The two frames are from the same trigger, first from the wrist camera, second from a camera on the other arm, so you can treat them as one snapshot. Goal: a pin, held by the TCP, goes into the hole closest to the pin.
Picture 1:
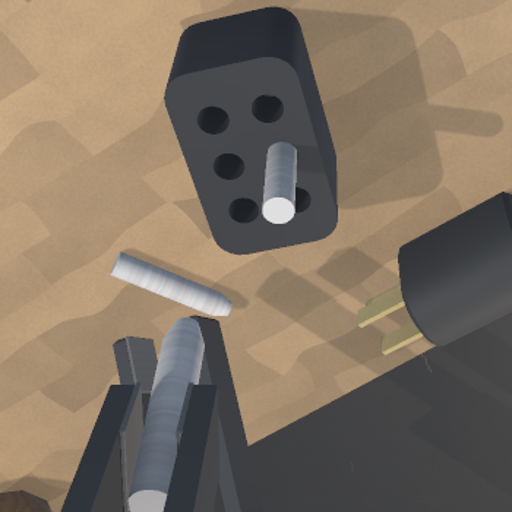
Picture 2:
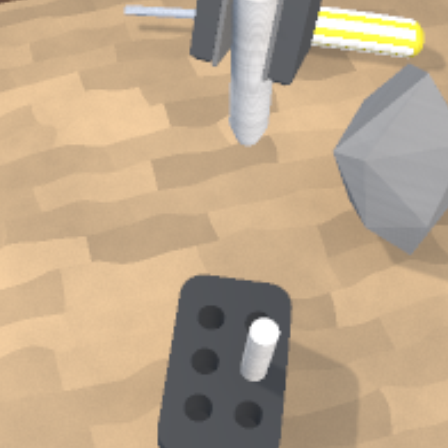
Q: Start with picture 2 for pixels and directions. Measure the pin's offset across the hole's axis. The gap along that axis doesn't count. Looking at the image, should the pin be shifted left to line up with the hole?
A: Yes
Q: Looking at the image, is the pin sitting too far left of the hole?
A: No
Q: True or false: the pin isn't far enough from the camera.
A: False
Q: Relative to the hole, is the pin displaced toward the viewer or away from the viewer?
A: Away from the viewer
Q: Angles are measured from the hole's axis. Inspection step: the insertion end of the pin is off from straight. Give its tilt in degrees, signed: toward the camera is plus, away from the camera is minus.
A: -3°
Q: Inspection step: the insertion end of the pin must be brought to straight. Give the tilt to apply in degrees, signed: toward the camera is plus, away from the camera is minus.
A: 3°
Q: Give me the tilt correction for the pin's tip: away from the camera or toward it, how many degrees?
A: Toward the camera, 3°
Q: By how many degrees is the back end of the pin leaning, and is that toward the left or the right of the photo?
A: 2°, toward the left.
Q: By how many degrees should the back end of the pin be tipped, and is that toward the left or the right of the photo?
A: 2°, toward the right.
